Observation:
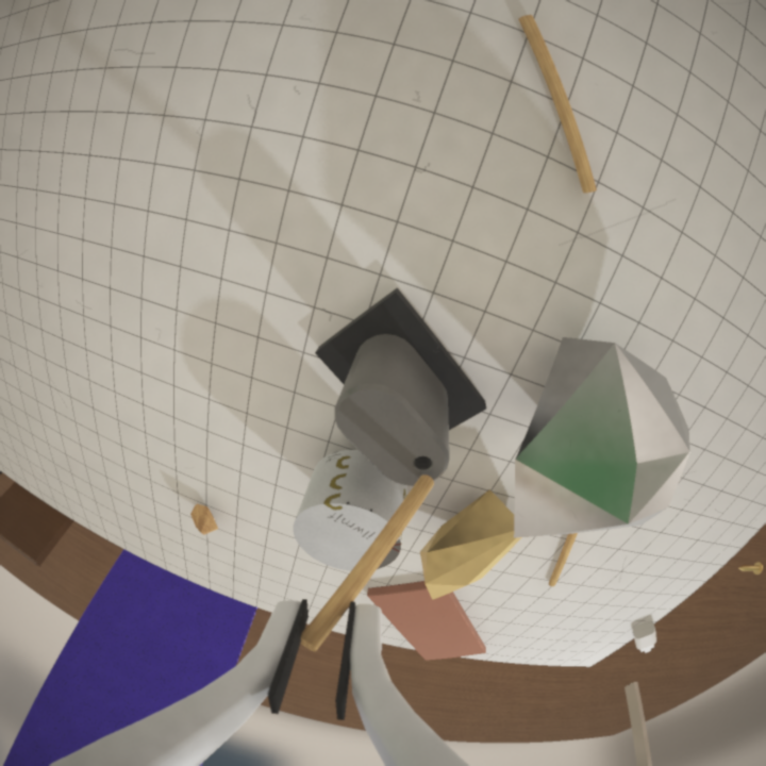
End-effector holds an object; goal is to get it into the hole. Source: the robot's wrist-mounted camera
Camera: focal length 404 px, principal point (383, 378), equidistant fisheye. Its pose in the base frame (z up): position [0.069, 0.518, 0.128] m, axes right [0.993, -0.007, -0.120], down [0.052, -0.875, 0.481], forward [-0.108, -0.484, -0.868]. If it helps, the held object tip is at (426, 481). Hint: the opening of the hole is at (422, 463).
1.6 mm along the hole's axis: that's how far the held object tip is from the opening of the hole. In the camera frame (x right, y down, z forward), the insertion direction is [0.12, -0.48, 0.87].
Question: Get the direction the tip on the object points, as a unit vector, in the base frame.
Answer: [0.38, 0.00, -0.93]
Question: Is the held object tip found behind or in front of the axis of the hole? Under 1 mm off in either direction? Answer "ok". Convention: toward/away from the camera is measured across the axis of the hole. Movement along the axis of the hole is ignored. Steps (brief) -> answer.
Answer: Tip at (426, 481), hole at (422, 463)
Gap along the axis ≈ 1.6 mm
Pushed straight in, it lands at (427, 477)
Its miss has a component of 13.3 px away from the viewer
Scale that way ≈ 2.55 px/mm
Offset = 13.3 / 2.55 = 5.2 mm
Answer: Behind
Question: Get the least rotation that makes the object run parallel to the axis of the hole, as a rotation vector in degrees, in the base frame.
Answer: [0, 22, 0]
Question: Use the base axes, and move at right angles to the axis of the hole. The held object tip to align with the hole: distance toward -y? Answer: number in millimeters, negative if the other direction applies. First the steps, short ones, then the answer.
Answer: Move to the right ≈ -1.4 mm, along [1.00, 0.01, 0.00]
Move away from the viewer ≈ -5.2 mm, along [0.01, -1.00, 0.00]
y: -1.4 × 0.01 + -5.2 × -1.0 = 5.2 mm
Answer: -5.2
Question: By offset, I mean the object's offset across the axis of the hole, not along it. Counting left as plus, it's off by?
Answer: -1.4 mm
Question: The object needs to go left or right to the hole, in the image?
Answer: Left
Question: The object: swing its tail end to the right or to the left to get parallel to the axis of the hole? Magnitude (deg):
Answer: Right, 22°
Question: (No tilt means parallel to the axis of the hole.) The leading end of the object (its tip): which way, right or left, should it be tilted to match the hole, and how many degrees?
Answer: Left, 22°
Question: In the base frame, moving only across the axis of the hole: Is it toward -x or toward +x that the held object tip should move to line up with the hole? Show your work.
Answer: Move to the right ≈ -1.4 mm, along [1.00, 0.01, 0.00]
Move away from the viewer ≈ -5.2 mm, along [0.01, -1.00, 0.00]
x: -1.4 × 1.0 + -5.2 × 0.01 = -1.5 mm
Answer: -x
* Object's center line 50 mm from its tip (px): (329, 615)
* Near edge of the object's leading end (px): (427, 475)
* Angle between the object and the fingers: 40°
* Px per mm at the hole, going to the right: 3.5
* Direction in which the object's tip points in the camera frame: [0.48, -0.42, 0.76]
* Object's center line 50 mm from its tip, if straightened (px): (415, 640)
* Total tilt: 22°
